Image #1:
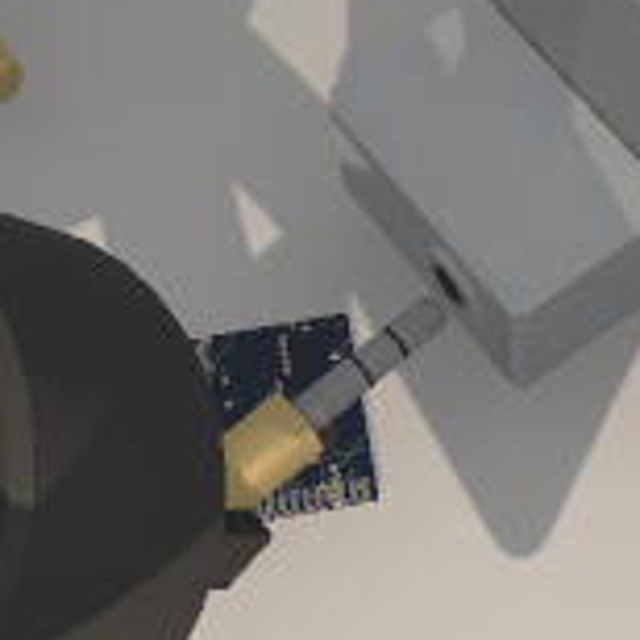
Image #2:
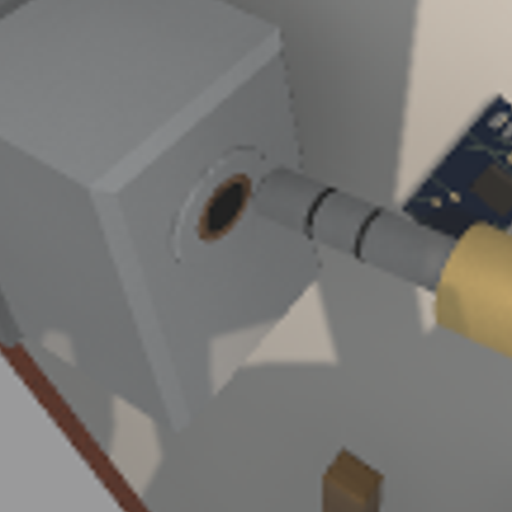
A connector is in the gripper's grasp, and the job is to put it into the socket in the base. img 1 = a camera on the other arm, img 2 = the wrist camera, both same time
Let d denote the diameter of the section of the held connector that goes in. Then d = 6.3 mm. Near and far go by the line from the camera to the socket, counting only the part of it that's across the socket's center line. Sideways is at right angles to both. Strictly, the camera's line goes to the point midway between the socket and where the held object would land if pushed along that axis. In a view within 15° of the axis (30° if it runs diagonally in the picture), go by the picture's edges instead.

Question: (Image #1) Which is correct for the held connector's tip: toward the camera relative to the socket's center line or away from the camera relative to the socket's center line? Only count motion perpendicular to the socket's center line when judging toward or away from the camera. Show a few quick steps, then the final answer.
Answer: Image #1: tip at (437, 308), socket at (448, 285)
Image #2: tip at (266, 188), socket at (225, 207)
Let g be the gap along the axis, d the offset away from image #1's camera, and s the offset downward in image #1
s ≈ 2.1 mm
In image #1 it looks 3.6 mm out along the axis: 0.97 g + 0.26 d = 3.6
In image #2 it looks -4.2 mm across the axis (down is positive): -0.66 d - 0.75 s = -4.2
Solving: g = 2.6 mm, d = 4.0 mm
Answer: Away

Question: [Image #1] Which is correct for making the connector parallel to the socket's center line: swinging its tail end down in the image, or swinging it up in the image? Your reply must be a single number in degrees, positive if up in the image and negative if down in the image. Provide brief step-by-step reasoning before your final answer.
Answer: Tip at (437, 308)
30 mm back along its center line: (299, 421)
If it were straight, that would be at (290, 409)
The difference has a component of 14.8 px down in the image
At about 6.19 px/mm, that's 14.8 / 6.19 = 2.4 mm
Its tail end leans asin(2.4 / 30) = 5° that way, so its tip points up in the image
Answer: 5
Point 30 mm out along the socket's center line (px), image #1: (299, 387)
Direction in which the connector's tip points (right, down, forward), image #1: [0.74, -0.63, 0.24]
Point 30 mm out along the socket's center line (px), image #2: (419, 314)
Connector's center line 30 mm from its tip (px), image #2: (463, 273)
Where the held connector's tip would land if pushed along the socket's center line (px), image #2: (251, 180)
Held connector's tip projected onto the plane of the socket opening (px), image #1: (450, 299)

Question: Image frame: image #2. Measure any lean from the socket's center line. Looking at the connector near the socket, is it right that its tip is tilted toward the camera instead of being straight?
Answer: No

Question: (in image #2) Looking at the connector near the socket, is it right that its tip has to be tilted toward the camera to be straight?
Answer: Yes
